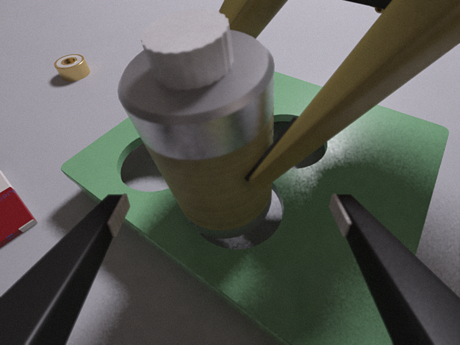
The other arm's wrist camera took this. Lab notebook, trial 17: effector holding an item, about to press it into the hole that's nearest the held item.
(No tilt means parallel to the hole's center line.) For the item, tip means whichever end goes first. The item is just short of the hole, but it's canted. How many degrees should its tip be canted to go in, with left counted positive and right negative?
+5°
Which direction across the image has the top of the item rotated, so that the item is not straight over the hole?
Left
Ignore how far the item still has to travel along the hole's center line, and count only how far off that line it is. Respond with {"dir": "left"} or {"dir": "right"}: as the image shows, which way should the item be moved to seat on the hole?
{"dir": "right"}
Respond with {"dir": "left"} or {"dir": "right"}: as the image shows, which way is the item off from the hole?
{"dir": "left"}
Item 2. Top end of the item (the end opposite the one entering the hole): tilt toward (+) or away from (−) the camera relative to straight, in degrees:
2°
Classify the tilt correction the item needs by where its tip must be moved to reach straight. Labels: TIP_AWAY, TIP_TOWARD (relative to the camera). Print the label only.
TIP_TOWARD
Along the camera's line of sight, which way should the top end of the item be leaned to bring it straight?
Away from the camera
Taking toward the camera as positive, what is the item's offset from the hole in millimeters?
-3.5 mm
